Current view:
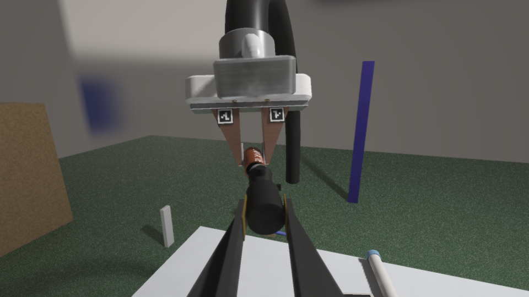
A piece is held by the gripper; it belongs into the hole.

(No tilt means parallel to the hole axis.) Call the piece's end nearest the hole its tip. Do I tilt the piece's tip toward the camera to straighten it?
No.
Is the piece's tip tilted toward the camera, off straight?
Yes.
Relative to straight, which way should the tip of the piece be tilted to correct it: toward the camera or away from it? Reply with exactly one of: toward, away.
away
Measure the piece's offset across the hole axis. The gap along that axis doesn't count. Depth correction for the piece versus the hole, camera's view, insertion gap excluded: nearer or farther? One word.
farther
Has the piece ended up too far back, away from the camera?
No
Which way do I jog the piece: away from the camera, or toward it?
away
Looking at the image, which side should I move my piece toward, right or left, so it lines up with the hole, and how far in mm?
Left, 2.9 mm
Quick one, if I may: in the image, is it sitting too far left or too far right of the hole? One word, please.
right
